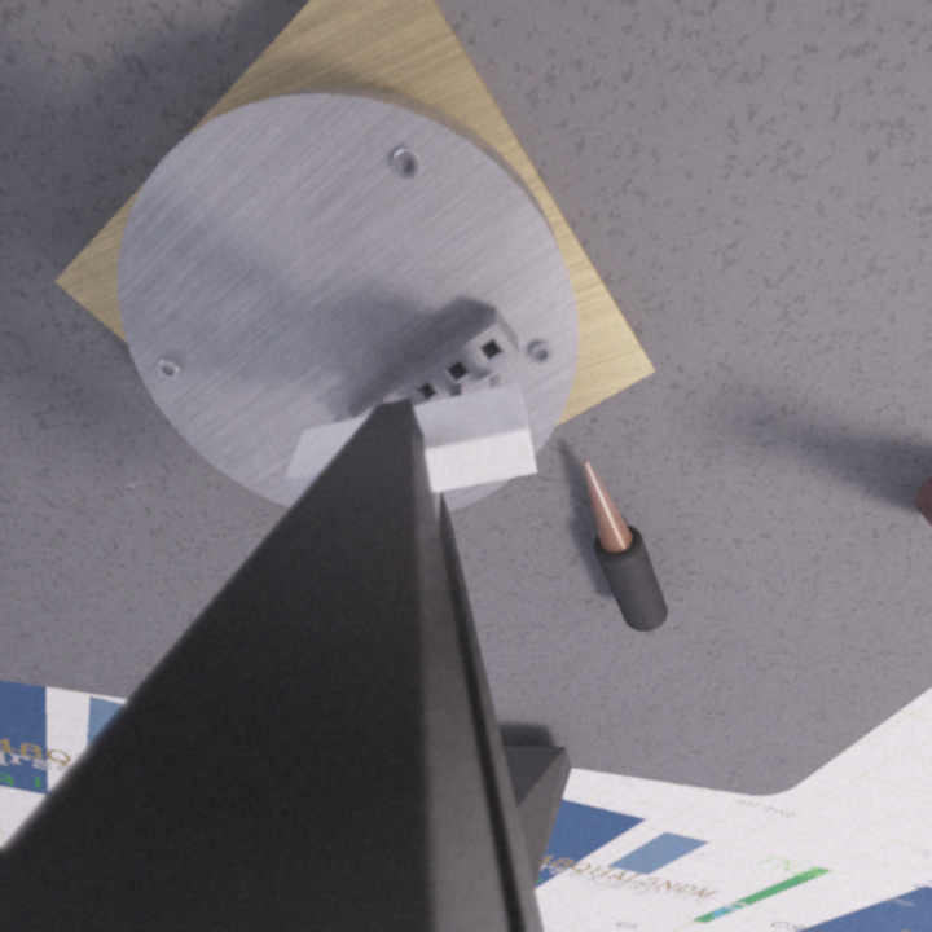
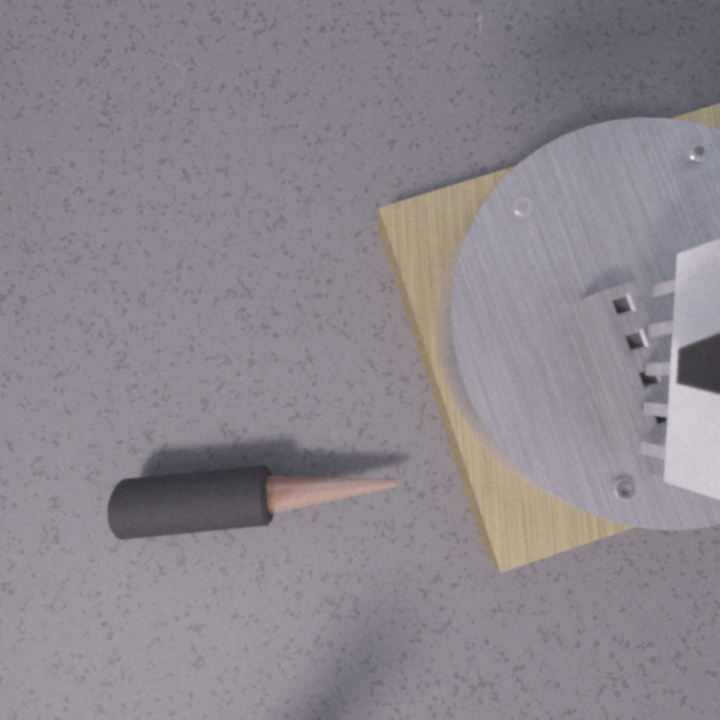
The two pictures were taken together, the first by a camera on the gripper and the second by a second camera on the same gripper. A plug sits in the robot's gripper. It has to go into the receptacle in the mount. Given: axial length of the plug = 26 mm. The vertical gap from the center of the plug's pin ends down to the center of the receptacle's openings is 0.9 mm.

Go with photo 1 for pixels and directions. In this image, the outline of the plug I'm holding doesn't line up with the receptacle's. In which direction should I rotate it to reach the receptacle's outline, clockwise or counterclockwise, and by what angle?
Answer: Counterclockwise, 23°.

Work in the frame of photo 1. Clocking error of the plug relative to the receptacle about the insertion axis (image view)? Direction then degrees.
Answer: CW 23 deg

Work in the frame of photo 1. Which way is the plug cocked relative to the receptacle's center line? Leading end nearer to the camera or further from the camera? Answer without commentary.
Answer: Further

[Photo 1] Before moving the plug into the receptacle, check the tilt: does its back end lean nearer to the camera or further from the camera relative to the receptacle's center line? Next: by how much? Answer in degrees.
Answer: 2° nearer

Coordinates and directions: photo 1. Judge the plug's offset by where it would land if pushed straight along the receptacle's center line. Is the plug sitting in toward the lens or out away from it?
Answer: out

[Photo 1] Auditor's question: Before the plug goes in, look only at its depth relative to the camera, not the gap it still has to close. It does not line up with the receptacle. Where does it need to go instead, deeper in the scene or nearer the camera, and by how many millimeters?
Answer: Nearer the camera, 0.9 mm

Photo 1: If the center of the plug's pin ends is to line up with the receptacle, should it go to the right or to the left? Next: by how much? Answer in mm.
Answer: 1.3 mm right

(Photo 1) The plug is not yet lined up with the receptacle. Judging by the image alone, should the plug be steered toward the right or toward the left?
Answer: Toward the right
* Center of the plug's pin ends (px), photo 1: (418, 398)
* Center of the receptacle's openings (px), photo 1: (426, 393)
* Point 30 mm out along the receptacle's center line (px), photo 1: (411, 487)
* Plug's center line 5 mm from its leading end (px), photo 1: (417, 410)
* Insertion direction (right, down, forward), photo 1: [0.03, -0.61, 0.80]
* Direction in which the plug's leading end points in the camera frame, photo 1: [0.00, -0.58, 0.81]
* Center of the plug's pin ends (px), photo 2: (651, 369)
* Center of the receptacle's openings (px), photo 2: (650, 377)
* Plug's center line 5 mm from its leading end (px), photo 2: (669, 369)
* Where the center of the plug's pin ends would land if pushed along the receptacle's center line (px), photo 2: (648, 370)
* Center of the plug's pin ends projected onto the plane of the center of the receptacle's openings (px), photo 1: (419, 396)
